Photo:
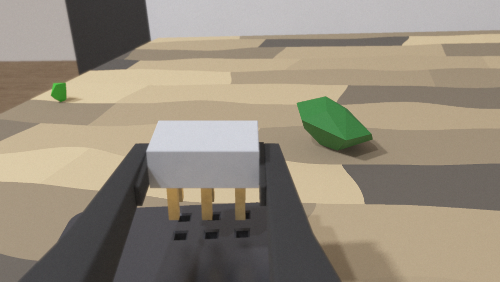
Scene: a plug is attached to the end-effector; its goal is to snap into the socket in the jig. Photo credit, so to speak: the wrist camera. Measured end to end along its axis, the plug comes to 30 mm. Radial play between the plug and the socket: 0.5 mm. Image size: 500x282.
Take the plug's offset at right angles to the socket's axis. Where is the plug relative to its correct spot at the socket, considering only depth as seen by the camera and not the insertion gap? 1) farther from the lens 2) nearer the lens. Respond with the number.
2
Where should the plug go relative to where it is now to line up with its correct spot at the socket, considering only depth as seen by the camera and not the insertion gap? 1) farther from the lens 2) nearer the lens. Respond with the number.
1
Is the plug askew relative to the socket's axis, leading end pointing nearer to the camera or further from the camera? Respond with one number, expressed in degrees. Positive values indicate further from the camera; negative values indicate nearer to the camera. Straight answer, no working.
0
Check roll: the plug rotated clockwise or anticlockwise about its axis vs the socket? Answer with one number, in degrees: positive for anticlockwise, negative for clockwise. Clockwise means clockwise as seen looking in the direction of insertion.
1
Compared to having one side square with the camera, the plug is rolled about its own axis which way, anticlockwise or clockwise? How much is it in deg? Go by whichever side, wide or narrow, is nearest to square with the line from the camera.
clockwise, 5°
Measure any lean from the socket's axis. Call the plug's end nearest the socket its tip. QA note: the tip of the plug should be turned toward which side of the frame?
Right
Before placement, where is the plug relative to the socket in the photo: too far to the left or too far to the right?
It's too far to the left.
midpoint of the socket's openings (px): (212, 224)
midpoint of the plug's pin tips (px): (208, 208)
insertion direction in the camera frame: [0.07, 0.89, 0.45]
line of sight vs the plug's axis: 57°
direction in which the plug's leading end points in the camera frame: [0.00, 0.90, 0.44]
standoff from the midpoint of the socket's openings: 11.6 mm
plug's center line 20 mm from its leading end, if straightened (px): (203, 161)
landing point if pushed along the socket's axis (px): (211, 233)
